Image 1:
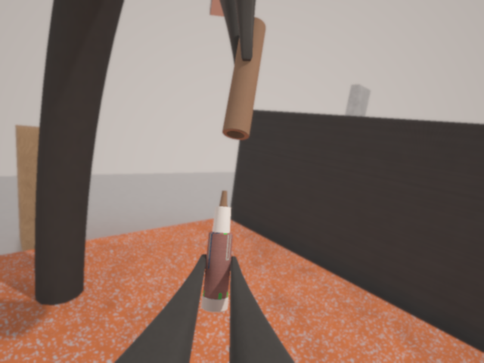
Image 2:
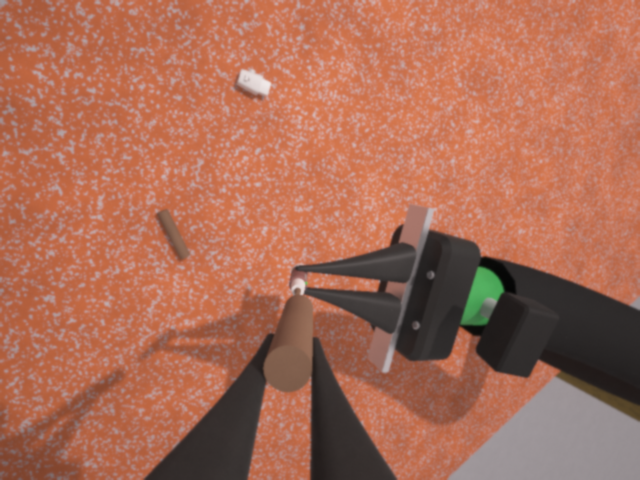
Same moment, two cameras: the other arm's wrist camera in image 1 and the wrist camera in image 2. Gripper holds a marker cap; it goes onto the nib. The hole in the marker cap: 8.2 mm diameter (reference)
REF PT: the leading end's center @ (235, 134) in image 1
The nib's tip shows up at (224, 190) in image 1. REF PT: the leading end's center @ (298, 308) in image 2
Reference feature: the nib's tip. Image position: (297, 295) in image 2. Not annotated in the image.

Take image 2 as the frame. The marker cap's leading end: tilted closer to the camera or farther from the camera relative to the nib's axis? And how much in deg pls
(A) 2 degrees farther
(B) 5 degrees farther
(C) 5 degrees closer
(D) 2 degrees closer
B
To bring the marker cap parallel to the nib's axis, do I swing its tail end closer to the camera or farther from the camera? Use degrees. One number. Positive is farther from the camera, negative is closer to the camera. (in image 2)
5
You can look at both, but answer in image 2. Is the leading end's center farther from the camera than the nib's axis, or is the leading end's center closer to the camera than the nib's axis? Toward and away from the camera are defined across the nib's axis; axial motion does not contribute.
Closer
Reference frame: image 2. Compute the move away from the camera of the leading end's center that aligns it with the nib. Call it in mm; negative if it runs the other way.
2.4
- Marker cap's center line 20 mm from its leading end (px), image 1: (242, 94)
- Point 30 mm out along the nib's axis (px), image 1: (230, 125)
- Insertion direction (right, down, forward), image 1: [-0.08, 0.98, -0.17]
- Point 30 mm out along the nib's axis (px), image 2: (294, 318)
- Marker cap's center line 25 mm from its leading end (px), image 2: (295, 327)
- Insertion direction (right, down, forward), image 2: [-0.03, -0.15, 0.99]
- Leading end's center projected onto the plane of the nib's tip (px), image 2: (300, 290)
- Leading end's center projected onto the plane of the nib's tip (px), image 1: (230, 191)
